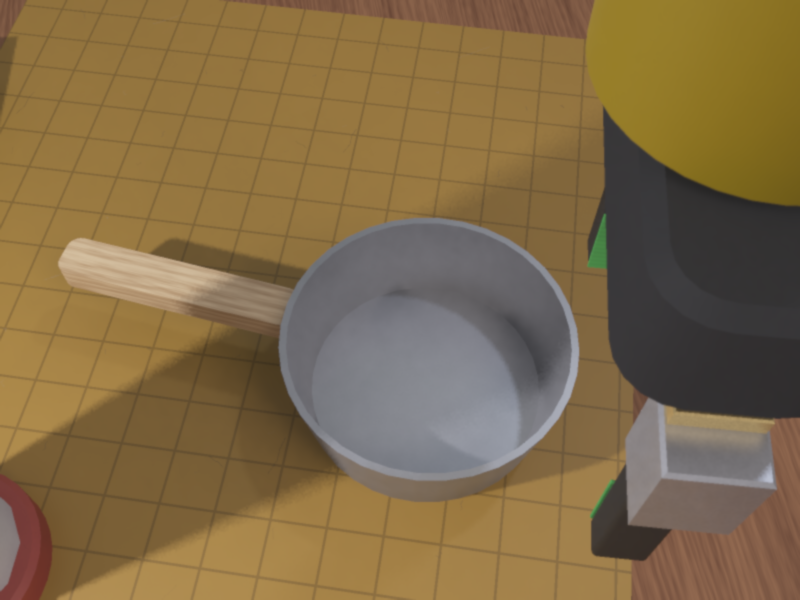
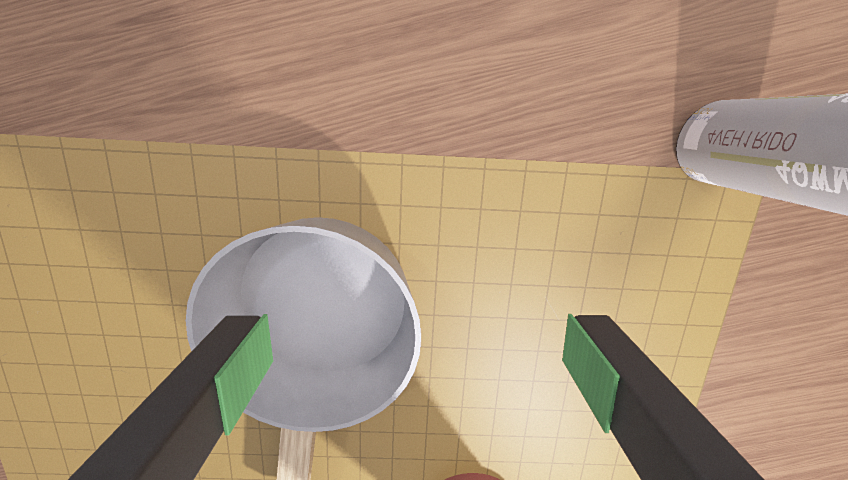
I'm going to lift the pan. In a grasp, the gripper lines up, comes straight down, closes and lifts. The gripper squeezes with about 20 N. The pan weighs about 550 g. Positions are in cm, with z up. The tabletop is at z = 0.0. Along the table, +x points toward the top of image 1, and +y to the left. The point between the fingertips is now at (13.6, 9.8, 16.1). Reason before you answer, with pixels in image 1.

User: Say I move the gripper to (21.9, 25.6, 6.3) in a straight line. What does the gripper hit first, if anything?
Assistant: Path of the gripper's tip: (613, 383) to (221, 317)
Height above the table: 16.1 cm to 6.3 cm
Nothing is in the way.
Answer: Nothing
